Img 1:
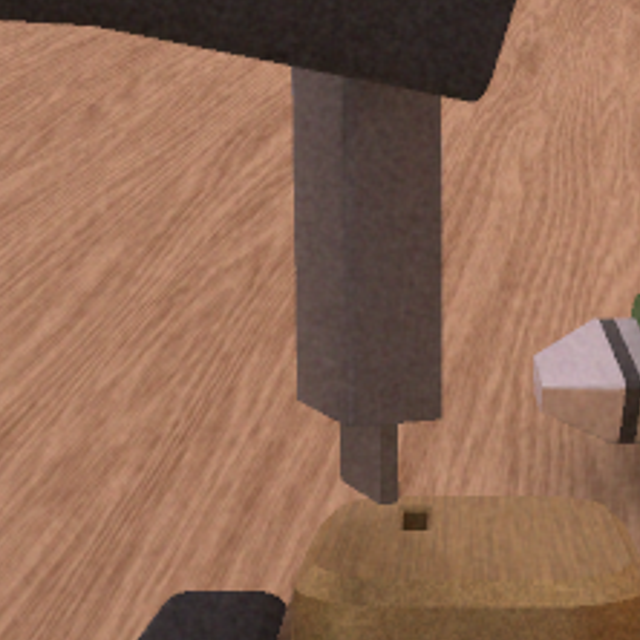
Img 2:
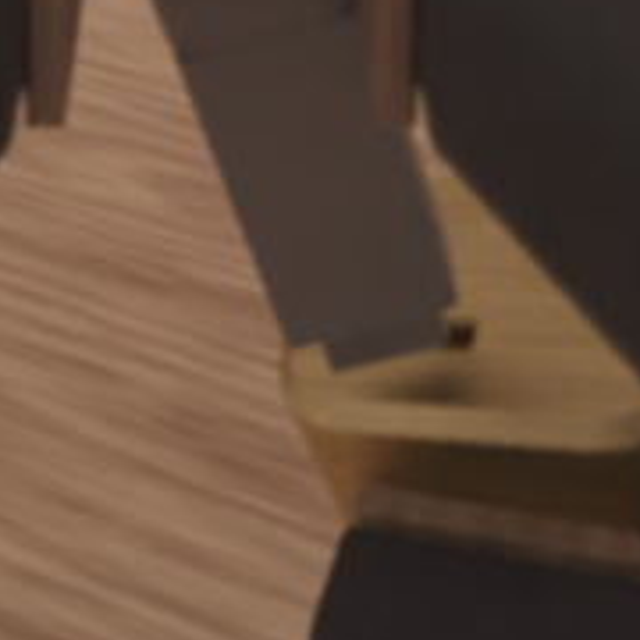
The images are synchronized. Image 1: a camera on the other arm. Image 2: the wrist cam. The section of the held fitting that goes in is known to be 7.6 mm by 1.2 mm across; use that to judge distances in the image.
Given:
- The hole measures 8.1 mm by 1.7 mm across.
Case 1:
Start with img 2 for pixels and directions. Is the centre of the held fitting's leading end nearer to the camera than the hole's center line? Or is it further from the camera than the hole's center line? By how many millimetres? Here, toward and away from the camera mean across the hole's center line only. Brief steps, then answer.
Img 2: leading end at [390, 352], hole at [412, 332]
Img 1: leading end at [368, 491], hole at [414, 517]
Let g be the gap along the axis, d the offset away from img 2's camera, and s the offset to the right in img 2
s ≈ -1.8 mm
In img 2 it looks -0.5 mm out along the axis: 0.72 g + 0.7 d + 0.01 s = -0.5
In img 1 it looks 1.7 mm out along the axis: 0.98 g + 0.1 d - 0.15 s = 1.7
Solving: g = 1.7 mm, d = -2.4 mm
Final answer: 2.4 mm nearer

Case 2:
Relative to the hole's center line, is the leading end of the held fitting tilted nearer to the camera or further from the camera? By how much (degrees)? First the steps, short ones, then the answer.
Leading end at [390, 352]
20 mm back along its center line: [303, 112]
If it were straight, that would be at [281, 111]
The difference has a component of 9.7 px nearer to the camera
At about 10.91 px/mm, that's 9.7 / 10.91 = 0.9 mm
Its tail end leans asin(0.9 / 20) = 3° that way, so its leading end points further from the camera
Final answer: 3° further

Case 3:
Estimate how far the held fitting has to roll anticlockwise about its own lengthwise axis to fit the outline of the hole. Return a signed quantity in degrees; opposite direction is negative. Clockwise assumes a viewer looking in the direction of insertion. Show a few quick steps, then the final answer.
Across its leading end, its midline runs from [331, 367] to [449, 336]
Matched to the hole, that would run from [334, 346] to [447, 358]
So it's rolled about 24° anticlockwise
Final answer: -24

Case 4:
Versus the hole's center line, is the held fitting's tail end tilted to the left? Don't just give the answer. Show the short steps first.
Leading end at [390, 352]
20 mm back along its center line: [303, 112]
If it were straight, that would be at [281, 111]
The difference has a component of 19.5 px to the right
At about 17.15 px/mm, that's 19.5 / 17.15 = 1.1 mm
Its tail end leans asin(1.1 / 20) = 3° that way, so its leading end points to the left
Final answer: no
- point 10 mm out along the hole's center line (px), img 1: [413, 367]
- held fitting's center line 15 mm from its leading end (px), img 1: [366, 267]
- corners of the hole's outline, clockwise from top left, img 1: [403, 506], [428, 506], [425, 529], [398, 529]
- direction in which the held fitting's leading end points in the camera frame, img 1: [0.00, 0.99, 0.14]
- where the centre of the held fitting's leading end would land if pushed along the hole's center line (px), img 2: [399, 371]
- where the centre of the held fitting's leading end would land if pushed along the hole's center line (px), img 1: [368, 517]

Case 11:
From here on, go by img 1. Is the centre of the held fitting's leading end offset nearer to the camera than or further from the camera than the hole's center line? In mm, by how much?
0.2 mm further
